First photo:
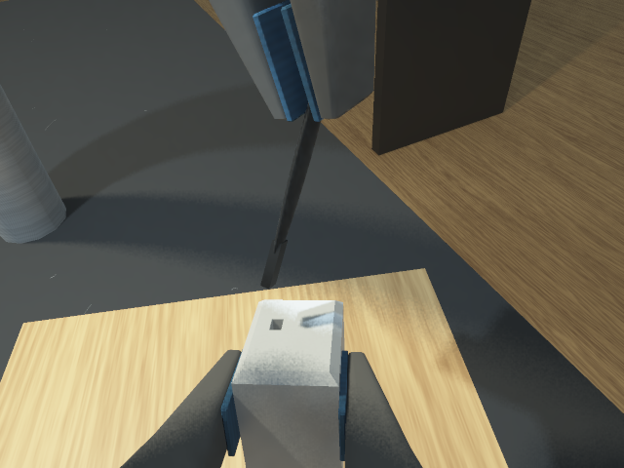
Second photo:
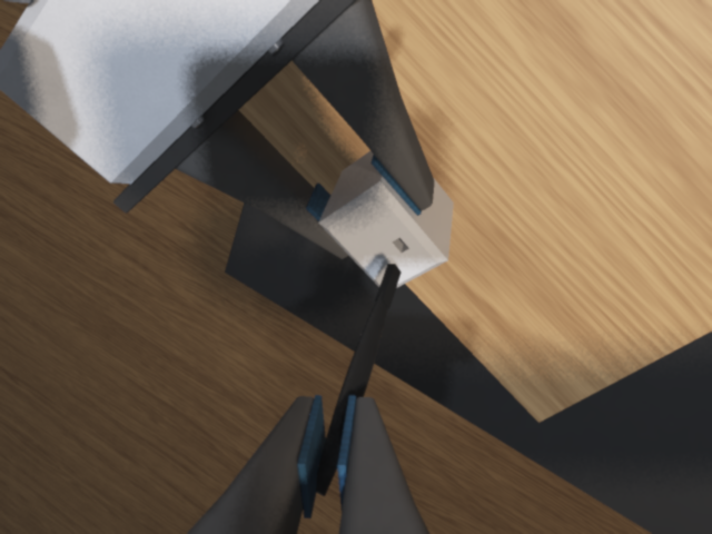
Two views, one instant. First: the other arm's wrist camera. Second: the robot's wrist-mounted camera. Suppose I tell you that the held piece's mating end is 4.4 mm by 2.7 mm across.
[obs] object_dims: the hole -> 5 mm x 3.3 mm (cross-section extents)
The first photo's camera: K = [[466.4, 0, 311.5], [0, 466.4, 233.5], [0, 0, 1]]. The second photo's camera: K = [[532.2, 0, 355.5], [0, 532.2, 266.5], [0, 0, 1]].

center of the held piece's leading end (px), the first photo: [268, 285]
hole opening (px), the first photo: [276, 324]
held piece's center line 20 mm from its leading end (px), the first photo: [286, 215]
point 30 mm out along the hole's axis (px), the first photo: [266, 228]
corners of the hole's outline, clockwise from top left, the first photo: [272, 318], [283, 318], [281, 329], [269, 329]
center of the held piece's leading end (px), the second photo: [394, 267]
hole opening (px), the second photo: [400, 245]
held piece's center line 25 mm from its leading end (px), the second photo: [370, 341]
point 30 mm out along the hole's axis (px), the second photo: [386, 307]
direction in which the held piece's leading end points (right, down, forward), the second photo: [0.31, -0.80, 0.52]
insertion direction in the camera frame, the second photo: [0.19, -0.60, 0.78]
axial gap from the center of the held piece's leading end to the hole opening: 13.8 mm
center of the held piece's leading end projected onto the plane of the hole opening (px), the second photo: [400, 241]
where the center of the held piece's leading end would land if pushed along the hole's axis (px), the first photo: [272, 326]
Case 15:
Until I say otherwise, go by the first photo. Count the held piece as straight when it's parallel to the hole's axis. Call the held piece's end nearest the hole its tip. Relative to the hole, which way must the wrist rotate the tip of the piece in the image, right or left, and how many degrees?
Right, 19 degrees
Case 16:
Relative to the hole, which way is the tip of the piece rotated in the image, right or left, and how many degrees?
Left, 19 degrees
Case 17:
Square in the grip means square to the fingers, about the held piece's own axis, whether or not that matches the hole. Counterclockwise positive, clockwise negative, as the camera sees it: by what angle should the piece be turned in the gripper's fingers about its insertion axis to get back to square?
-25°
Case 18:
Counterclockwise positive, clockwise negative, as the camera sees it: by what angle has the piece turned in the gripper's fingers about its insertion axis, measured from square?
25°
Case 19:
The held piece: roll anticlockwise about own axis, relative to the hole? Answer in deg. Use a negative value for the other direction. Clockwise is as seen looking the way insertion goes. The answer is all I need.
-15
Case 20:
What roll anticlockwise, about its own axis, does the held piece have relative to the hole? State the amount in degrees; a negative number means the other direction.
-15
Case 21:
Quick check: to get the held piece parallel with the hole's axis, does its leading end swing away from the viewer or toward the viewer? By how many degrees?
away, 5°
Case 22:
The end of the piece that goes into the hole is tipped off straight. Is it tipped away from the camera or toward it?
toward
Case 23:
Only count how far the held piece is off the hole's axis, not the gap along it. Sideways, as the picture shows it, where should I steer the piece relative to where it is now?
Further right
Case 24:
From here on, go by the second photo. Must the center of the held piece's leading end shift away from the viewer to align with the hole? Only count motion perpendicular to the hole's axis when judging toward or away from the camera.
yes
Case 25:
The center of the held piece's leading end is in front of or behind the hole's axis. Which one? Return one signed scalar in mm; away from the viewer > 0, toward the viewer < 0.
-1.4
